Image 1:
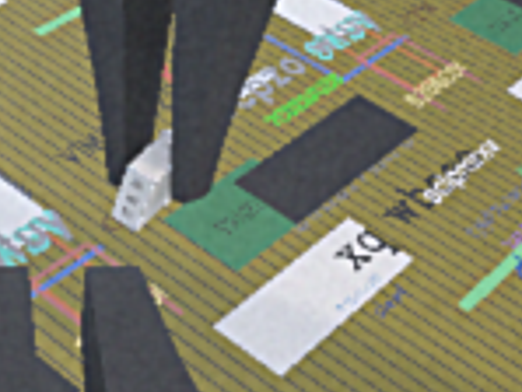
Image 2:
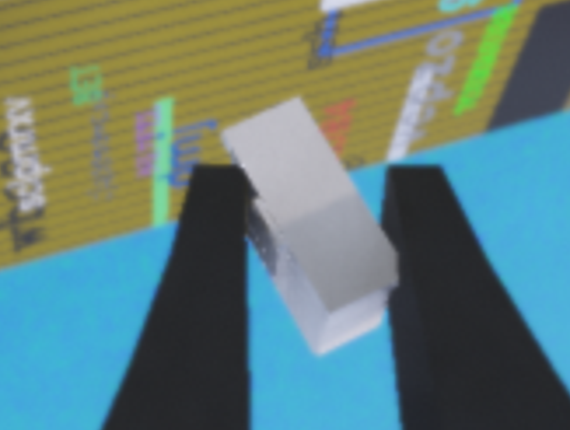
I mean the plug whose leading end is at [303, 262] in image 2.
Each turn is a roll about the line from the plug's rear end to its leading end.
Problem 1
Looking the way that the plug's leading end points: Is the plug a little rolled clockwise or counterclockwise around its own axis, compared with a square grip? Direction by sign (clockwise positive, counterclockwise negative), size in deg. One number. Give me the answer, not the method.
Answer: -27.3

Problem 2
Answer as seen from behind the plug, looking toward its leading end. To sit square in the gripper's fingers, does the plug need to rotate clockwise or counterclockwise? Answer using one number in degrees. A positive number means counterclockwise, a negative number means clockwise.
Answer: -27.3
